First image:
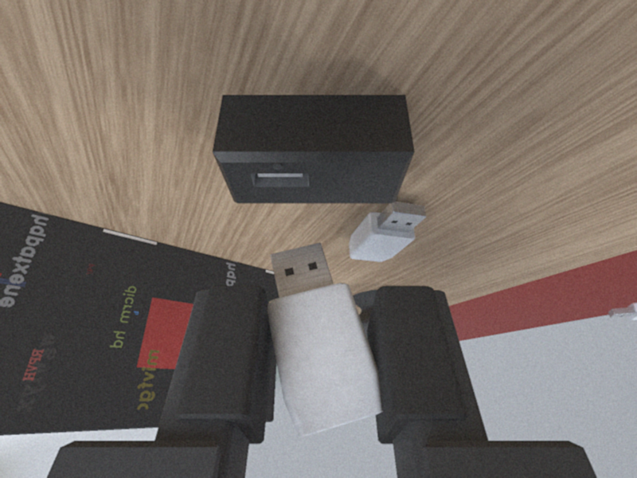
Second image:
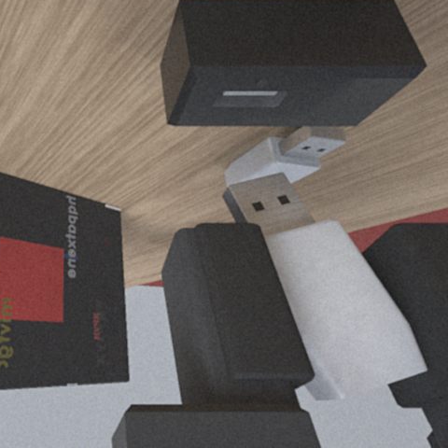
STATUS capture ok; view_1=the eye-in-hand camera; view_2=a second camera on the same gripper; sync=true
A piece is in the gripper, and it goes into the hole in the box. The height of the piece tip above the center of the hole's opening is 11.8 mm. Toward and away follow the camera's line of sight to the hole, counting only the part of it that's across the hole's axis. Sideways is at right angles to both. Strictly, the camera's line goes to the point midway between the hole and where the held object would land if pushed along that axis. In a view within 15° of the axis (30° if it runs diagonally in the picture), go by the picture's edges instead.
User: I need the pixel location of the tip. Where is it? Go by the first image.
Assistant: [296, 252]
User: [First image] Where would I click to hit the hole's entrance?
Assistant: [280, 180]
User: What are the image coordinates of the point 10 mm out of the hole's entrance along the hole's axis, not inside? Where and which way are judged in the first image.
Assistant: [277, 220]
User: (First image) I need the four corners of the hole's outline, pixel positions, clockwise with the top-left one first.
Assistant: [250, 173], [308, 173], [309, 186], [254, 186]
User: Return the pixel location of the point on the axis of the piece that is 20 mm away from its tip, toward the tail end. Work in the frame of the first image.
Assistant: [317, 334]
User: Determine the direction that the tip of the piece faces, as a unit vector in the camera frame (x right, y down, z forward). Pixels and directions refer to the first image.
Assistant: [-0.26, -0.82, 0.52]
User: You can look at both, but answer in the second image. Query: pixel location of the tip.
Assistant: [251, 183]
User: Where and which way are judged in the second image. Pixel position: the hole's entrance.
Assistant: [249, 99]
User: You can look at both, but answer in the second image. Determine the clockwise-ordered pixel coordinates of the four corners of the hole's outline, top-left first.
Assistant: [220, 91], [289, 91], [276, 106], [212, 106]
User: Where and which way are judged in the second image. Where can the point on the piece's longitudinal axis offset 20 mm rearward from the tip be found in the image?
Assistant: [308, 280]
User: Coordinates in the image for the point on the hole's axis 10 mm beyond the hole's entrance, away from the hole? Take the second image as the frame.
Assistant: [260, 146]
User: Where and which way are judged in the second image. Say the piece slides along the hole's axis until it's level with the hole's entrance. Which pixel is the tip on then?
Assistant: [240, 132]
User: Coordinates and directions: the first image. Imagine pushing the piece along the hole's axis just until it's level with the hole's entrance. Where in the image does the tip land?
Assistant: [297, 208]
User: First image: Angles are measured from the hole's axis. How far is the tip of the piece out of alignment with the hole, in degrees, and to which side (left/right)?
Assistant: 14 degrees, left
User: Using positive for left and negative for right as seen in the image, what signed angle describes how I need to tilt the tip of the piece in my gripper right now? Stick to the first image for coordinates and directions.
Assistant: -14°
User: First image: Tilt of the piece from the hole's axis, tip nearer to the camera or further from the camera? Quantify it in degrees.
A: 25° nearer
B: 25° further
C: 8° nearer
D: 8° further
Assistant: D
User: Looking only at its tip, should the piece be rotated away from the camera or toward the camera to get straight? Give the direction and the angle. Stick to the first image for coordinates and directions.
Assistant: Toward the camera, 8°
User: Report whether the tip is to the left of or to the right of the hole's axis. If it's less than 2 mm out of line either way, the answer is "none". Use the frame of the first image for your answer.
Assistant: right
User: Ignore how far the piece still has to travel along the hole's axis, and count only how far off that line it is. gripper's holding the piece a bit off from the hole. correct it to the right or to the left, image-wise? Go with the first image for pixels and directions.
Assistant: to the left
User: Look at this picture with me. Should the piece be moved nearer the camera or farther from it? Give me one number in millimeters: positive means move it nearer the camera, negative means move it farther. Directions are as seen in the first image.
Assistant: +11.7 mm
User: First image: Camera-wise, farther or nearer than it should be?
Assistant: Farther
